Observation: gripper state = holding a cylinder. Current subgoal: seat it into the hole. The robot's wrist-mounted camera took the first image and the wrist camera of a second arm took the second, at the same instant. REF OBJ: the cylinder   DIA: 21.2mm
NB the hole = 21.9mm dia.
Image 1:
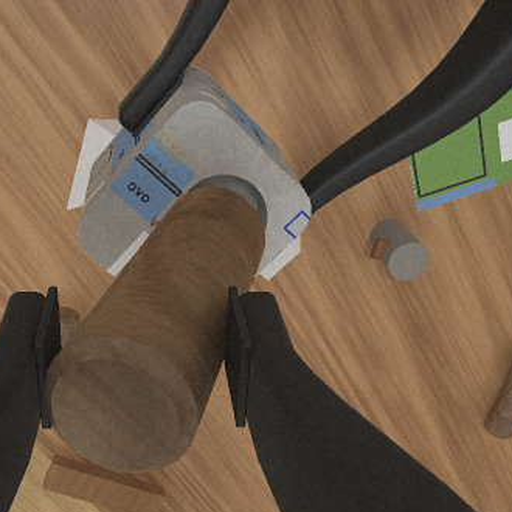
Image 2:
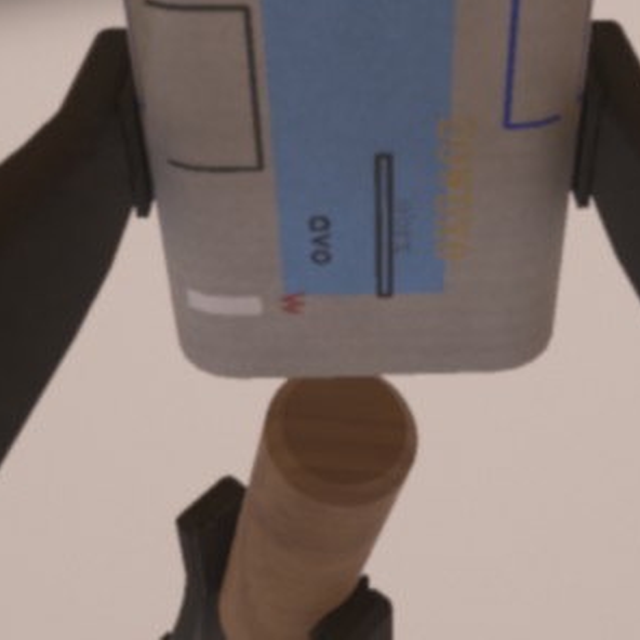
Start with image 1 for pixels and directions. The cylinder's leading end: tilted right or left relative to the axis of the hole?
right
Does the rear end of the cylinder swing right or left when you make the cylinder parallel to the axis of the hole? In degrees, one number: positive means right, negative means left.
15
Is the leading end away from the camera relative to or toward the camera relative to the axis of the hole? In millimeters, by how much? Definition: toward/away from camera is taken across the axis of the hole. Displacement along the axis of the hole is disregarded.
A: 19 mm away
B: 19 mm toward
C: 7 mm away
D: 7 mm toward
D
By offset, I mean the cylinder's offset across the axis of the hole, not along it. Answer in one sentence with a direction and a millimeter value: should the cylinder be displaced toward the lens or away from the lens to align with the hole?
It should be displaced 7 mm away from the lens.
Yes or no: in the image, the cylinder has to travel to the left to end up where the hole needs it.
No
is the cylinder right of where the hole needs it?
no
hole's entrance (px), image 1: (222, 219)
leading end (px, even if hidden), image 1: (215, 235)
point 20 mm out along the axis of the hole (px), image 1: (231, 251)
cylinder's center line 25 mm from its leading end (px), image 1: (187, 284)
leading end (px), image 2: (344, 423)
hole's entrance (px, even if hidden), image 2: (399, 263)
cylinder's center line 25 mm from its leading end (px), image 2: (315, 505)
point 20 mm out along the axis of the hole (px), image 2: (398, 378)
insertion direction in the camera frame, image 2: [0.00, -0.83, -0.55]
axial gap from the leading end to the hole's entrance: 27 mm
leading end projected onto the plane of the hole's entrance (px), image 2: (339, 274)
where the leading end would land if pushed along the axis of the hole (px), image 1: (205, 194)
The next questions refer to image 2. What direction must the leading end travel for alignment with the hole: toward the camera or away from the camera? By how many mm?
2 mm away
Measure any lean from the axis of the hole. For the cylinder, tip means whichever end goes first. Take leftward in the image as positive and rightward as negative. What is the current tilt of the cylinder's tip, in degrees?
-12°
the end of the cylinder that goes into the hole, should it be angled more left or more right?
left
